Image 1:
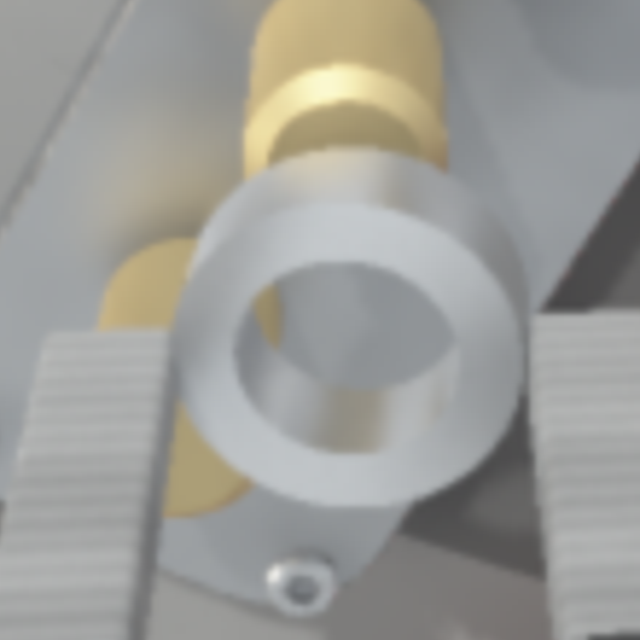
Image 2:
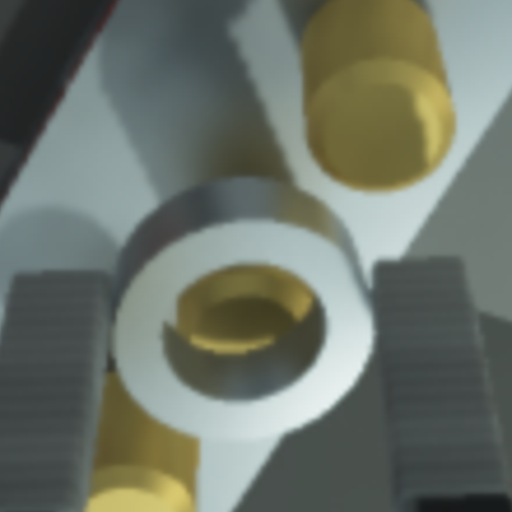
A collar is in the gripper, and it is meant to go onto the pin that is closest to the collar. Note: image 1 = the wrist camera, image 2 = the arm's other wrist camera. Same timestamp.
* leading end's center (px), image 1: x=359, y=297
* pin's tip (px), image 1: x=345, y=170
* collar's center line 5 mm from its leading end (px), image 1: x=352, y=332
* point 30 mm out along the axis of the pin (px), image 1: x=340, y=392
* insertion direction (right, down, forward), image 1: [-0.07, -0.38, 0.92]
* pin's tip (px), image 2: x=247, y=343
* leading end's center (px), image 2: x=237, y=285
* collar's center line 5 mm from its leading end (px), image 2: x=241, y=312
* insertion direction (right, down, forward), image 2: [-0.07, -0.39, 0.92]
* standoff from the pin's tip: 3 mm
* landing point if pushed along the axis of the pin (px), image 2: x=237, y=269
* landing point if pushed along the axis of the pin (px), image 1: x=359, y=276

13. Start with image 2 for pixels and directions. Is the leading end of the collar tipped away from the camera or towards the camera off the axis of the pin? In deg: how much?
0°

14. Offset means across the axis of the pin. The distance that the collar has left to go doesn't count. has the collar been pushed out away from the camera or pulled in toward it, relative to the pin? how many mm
pulled in toward the camera, 9 mm

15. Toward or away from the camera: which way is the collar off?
Toward the camera

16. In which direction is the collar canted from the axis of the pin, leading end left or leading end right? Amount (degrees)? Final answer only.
left, 6°
